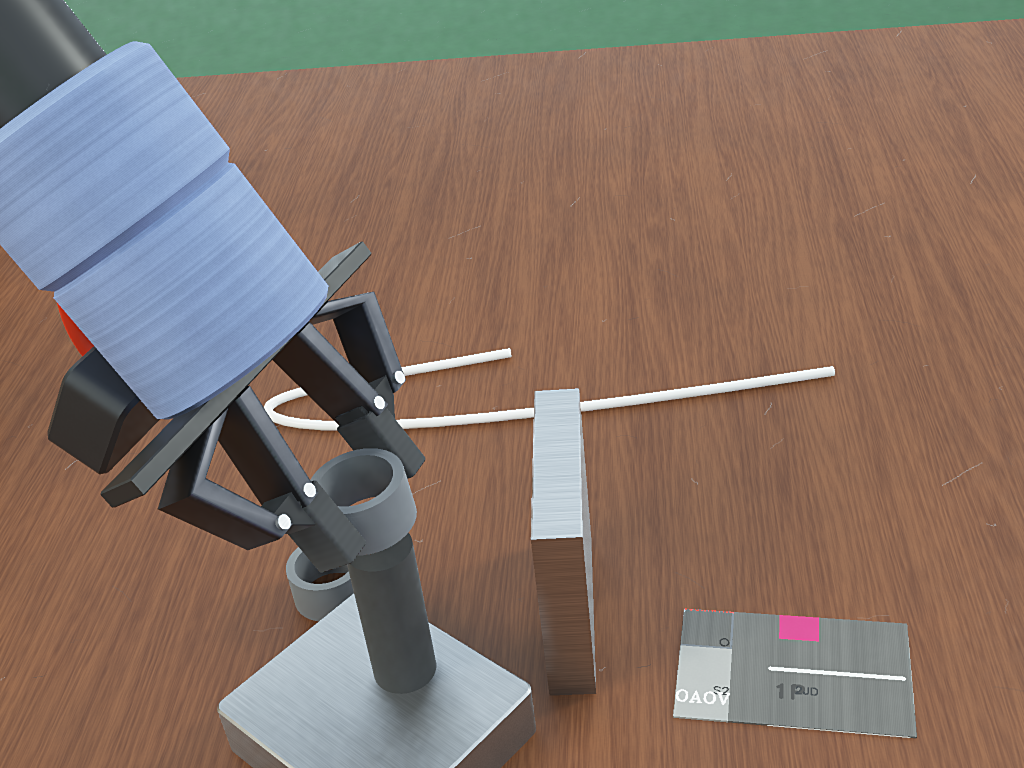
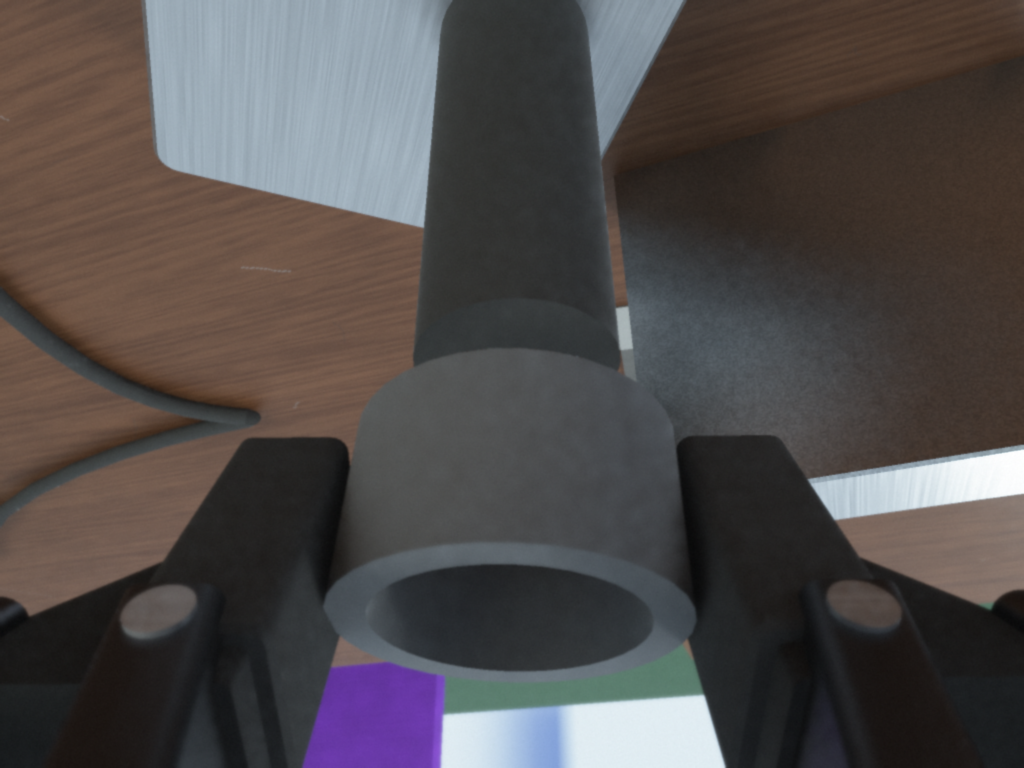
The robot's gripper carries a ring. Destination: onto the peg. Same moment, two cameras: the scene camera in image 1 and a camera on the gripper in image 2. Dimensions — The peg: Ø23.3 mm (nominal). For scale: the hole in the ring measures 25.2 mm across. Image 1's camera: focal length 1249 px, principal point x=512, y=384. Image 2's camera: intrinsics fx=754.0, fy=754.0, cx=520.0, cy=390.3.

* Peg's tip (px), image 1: x=378, y=547
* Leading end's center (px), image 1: x=369, y=522
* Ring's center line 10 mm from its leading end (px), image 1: x=362, y=499
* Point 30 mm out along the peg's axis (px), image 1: x=363, y=479
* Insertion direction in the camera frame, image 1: [0.10, 0.81, 0.58]
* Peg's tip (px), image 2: x=516, y=365
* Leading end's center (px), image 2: x=515, y=449
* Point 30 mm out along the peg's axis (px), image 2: x=519, y=634
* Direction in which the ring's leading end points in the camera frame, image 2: [0.03, -0.79, 0.61]
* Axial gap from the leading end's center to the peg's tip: 11.4 mm
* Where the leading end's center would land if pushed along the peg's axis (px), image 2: x=515, y=359
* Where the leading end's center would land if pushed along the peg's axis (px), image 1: x=375, y=546

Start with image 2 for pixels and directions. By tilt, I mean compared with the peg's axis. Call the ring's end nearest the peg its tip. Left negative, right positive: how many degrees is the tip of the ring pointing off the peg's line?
2°

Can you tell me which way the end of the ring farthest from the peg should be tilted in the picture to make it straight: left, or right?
Right

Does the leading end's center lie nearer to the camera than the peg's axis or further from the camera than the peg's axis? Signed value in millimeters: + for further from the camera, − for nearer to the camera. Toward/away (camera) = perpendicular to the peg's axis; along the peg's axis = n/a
-1.1

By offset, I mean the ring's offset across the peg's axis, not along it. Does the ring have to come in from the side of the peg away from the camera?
No

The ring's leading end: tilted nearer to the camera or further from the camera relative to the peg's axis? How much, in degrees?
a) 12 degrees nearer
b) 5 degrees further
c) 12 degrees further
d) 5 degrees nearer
b

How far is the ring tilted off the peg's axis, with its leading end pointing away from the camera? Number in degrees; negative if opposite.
5

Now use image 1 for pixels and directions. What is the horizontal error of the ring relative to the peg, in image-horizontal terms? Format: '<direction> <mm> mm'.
left 1.0 mm

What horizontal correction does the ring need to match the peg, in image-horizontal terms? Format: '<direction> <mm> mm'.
right 1.0 mm
